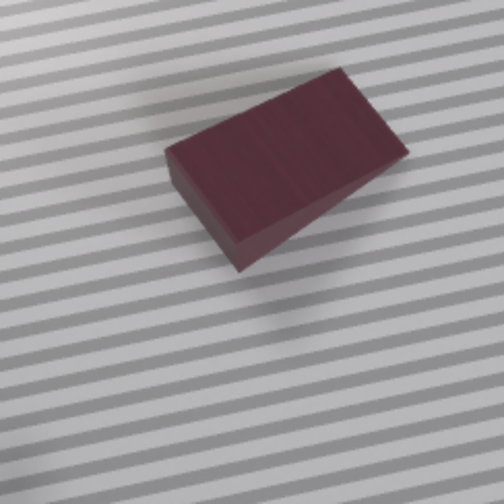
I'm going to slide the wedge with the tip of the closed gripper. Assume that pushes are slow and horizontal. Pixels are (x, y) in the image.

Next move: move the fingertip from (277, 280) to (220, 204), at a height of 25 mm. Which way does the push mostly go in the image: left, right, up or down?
up

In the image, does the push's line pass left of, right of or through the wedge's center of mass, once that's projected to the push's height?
Left of it

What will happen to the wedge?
It slides, and turns clockwise by about 30° (seen from above).
